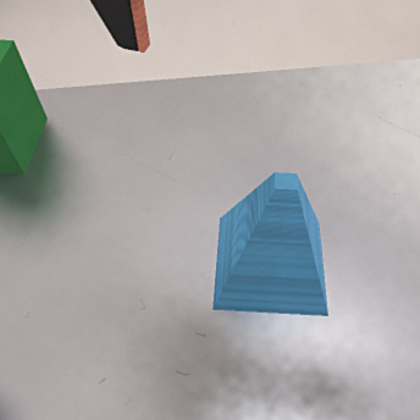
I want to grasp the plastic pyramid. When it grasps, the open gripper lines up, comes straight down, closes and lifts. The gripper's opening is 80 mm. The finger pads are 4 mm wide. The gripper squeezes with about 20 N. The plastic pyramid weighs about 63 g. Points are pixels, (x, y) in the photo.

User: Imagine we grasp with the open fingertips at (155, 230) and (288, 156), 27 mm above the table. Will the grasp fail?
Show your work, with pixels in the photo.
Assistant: Way in: clear.
Between the pads: nothing. They close 8 mm to the side of it.
Answer: Yes.
